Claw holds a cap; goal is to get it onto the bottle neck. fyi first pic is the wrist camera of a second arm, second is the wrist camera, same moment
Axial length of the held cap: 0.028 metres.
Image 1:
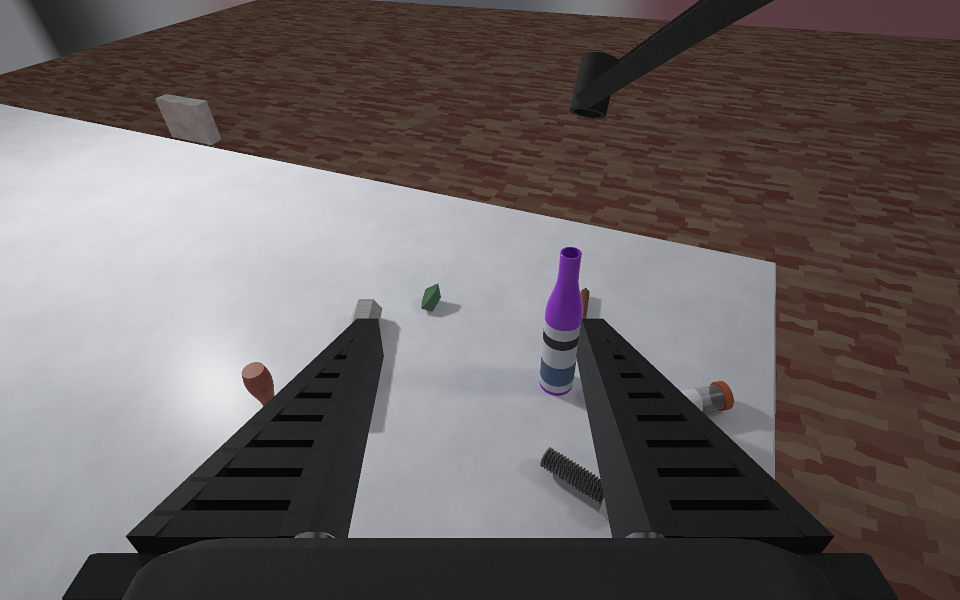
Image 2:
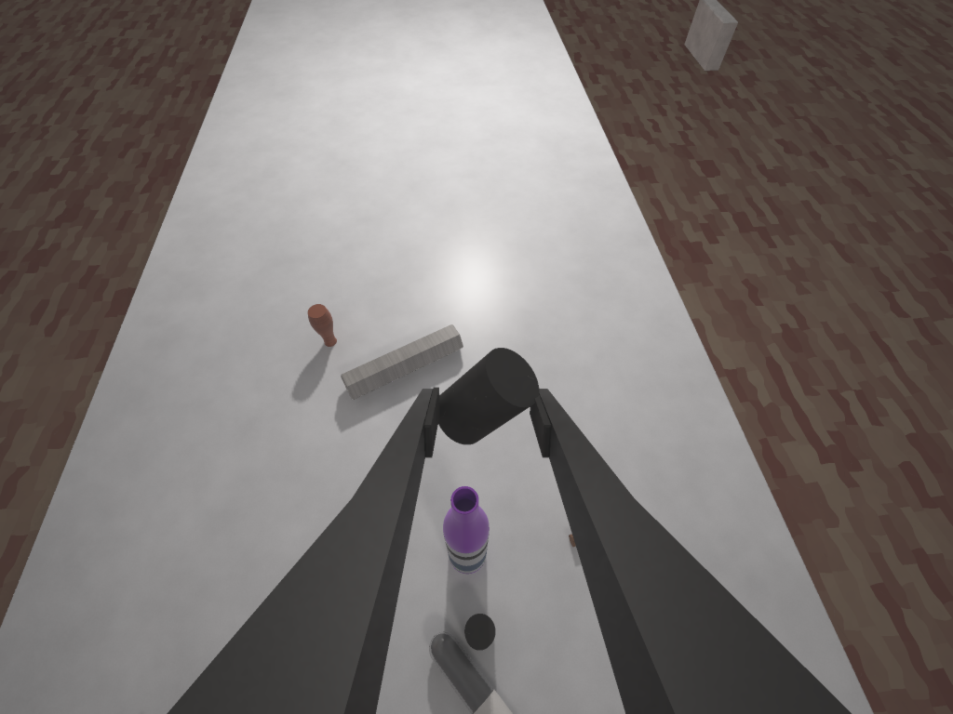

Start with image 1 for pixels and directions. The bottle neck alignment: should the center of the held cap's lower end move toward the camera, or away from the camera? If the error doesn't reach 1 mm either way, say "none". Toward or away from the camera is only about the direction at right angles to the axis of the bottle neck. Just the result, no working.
none
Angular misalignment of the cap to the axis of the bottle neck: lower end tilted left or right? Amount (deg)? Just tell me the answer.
Left, 7 degrees
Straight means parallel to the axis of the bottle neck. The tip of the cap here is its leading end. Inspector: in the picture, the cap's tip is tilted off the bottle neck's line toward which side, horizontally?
Left
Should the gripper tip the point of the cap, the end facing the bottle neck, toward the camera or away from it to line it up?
Away from it
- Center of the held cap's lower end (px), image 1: (587, 113)
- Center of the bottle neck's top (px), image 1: (571, 252)
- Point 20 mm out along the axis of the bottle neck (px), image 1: (573, 227)
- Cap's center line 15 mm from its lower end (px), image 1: (594, 85)
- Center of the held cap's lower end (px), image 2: (460, 417)
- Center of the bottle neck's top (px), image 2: (464, 499)
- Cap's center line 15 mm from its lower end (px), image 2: (486, 397)
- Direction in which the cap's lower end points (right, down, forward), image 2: [-0.57, 0.50, 0.65]
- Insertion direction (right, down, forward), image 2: [0.00, 0.55, 0.84]
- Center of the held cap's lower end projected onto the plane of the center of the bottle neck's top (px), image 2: (464, 500)
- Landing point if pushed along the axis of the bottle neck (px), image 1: (571, 252)
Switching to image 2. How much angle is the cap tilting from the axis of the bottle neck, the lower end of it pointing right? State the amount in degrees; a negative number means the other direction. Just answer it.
-35
